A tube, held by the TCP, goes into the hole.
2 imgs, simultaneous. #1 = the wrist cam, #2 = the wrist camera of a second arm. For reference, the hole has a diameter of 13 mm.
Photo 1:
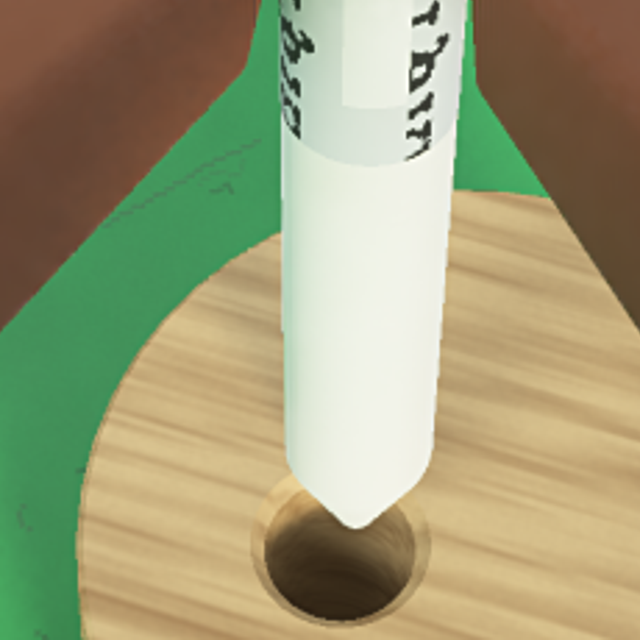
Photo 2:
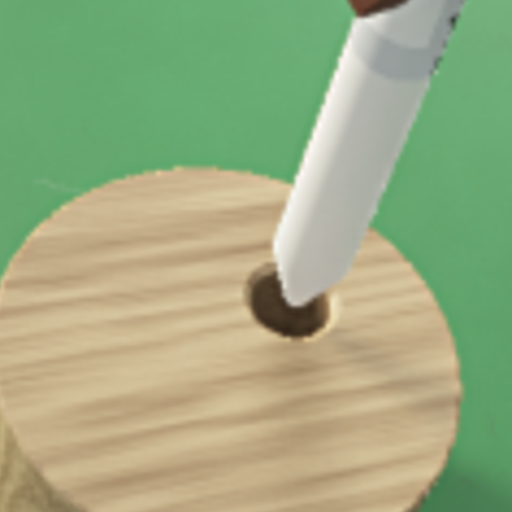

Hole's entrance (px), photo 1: (340, 541)
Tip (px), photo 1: (356, 511)
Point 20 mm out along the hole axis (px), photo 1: (353, 404)
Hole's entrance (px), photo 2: (292, 299)
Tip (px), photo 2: (294, 298)
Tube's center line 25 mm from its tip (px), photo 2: (338, 190)
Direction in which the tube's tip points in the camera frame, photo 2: [-0.29, 0.63, 0.72]
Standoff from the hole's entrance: 2.5 mm
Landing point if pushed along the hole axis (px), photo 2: (291, 308)
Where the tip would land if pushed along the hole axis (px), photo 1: (354, 527)

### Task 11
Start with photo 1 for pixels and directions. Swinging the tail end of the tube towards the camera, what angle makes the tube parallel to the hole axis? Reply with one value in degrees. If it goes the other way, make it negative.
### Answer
-0.9

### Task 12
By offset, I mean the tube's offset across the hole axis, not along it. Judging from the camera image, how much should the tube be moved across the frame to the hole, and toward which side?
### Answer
1.0 mm toward the left

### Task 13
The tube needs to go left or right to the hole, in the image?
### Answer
Left

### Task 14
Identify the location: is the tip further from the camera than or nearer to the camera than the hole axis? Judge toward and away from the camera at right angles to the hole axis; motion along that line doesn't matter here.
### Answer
Further

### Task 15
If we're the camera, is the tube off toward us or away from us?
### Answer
away from us

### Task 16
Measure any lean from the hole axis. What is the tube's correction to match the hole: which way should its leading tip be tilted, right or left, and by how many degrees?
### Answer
Left, 2.1 degrees

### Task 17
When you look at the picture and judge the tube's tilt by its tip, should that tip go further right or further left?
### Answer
The tip should go further left.

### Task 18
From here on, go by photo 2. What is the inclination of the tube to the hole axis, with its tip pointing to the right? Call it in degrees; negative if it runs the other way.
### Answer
-0.7

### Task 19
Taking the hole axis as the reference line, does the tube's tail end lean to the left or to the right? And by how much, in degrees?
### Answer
0.7° right
